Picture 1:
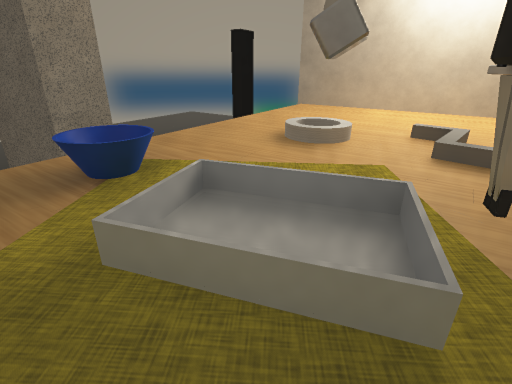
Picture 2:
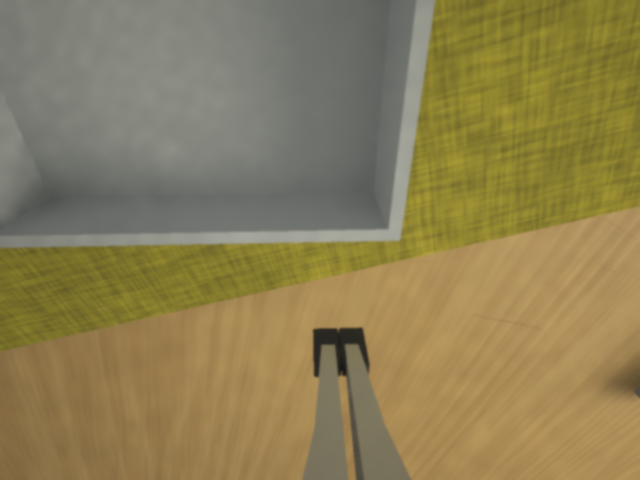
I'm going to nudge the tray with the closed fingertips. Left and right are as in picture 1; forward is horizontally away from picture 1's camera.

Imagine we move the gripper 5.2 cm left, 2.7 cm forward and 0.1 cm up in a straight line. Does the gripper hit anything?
Yes.
